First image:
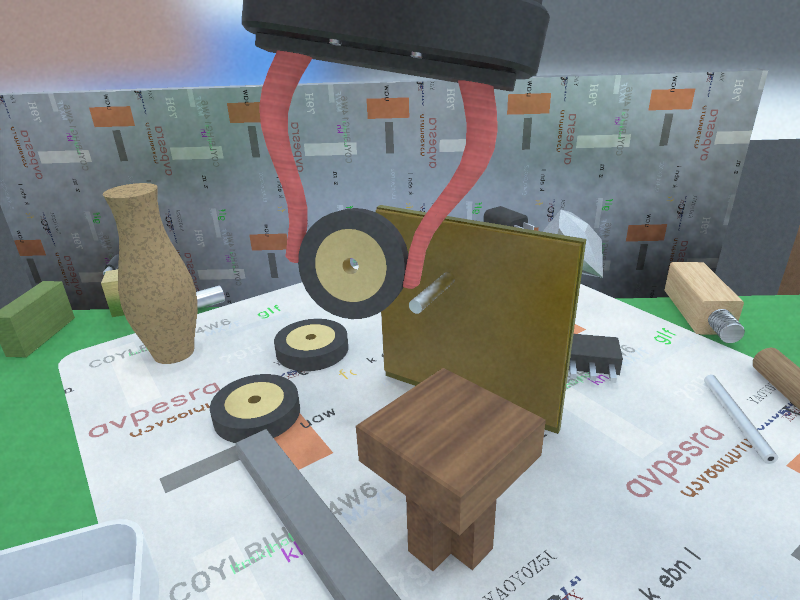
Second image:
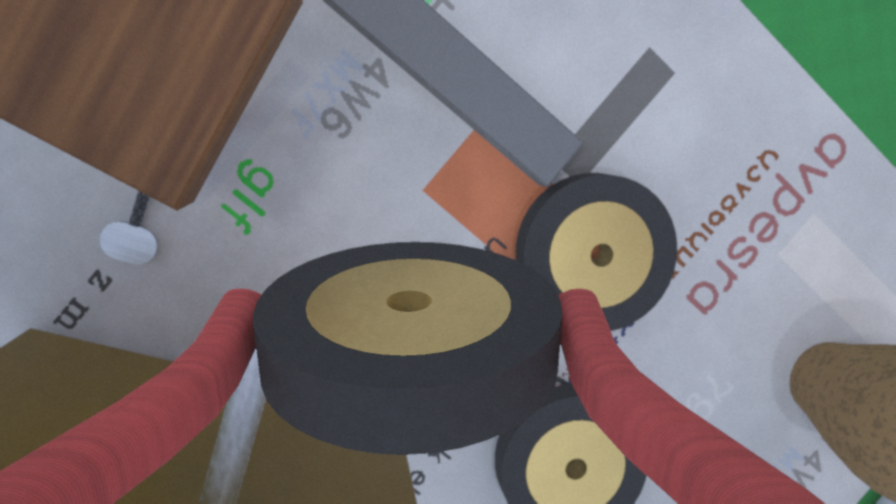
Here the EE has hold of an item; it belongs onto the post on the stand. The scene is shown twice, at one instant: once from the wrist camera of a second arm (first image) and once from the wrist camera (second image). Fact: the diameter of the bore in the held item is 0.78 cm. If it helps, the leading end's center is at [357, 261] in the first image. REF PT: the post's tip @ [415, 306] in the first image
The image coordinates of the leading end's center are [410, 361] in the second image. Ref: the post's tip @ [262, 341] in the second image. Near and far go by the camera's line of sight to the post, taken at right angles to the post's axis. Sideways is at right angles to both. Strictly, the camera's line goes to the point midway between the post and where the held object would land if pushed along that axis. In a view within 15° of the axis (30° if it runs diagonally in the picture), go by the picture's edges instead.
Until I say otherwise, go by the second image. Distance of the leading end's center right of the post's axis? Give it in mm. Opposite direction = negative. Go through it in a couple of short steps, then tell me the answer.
Leading end at [410, 361], post at [262, 341]
Gap along the axis ≈ 10.4 mm
Pushed straight on, it lands at [393, 415]
Its miss has a component of 145.9 px right
Scale that way ≈ 5.27 px/mm
Offset = 145.9 / 5.27 = 27.7 mm
So: 27.7

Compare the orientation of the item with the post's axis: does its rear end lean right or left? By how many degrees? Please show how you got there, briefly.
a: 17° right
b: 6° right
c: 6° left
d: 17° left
Leading end at [410, 361]
10 mm back along its center line: [409, 311]
If it were straight, that would be at [426, 308]
The difference has a component of 17.3 px left
At about 5.75 px/mm, that's 17.3 / 5.75 = 3.0 mm
Its rear end leans asin(3.0 / 10) = 17° that way, so its leading end points right
So: d

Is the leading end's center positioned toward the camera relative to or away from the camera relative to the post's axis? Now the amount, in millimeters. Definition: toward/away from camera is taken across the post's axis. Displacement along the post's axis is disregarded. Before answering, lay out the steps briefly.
The second image: leading end at [410, 361], post at [262, 341]
The first image: leading end at [357, 261], post at [415, 306]
Let g be the gap along the axis, d the offset away from the second image's camera, and s the offset to the right in the second image
s ≈ 27.7 mm
In the second image it looks 2.7 mm out along the axis: 0.95 g + 0.3 d - 0.03 s = 2.7
In the first image it looks -35.0 mm across the axis (down is positive): 0.62 d - 0.79 s = -35.0
Solving: g = 10.4 mm, d = -21.2 mm
So: toward, 21.2 mm

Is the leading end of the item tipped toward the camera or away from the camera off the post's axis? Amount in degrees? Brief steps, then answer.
If it were straight, the item would be seen about 74° from end-on
It's seen about 58° from end-on
Its rear end leans 74 - 58 = 16° toward the camera, so its leading end points away from the camera
So: away, 16°
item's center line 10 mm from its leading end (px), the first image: [351, 265]
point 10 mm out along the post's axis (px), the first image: [405, 315]
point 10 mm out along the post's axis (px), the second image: [275, 295]
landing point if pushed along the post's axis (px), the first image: [369, 253]
